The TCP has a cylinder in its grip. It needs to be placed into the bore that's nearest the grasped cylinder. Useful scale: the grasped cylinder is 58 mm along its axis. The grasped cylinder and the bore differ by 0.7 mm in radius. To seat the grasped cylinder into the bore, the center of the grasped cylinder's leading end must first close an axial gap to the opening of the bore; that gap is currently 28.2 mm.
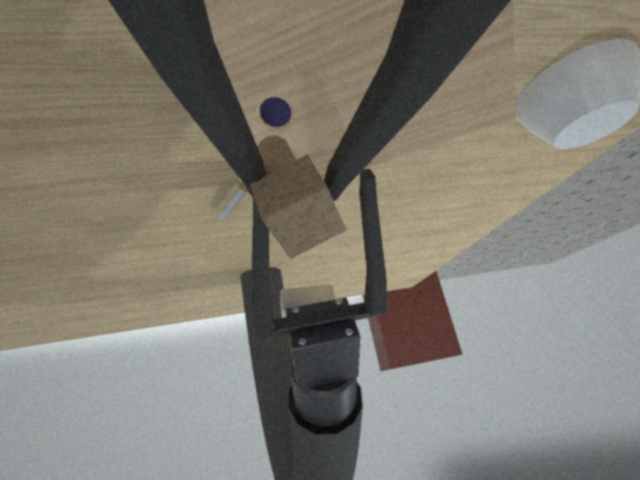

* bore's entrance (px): (275, 113)
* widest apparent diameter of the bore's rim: 33 px
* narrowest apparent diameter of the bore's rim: 31 px
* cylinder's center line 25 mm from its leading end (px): (285, 177)
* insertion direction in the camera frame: [-0.02, -0.68, 0.73]
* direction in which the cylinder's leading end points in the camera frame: [-0.32, -0.66, 0.68]
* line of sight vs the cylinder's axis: 32 deg
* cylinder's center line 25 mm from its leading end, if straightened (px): (267, 177)
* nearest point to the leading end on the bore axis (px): (271, 139)
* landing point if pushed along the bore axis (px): (275, 122)
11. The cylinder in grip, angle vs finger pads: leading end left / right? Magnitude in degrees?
17 deg left
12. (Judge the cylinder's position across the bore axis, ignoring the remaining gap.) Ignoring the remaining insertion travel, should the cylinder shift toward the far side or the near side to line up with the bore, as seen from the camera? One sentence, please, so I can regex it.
It should shift toward the near side.
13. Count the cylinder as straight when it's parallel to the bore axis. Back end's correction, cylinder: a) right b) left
b
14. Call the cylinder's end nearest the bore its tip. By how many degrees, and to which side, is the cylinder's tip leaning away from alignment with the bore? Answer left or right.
17 degrees, left
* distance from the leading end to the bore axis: 4.7 mm
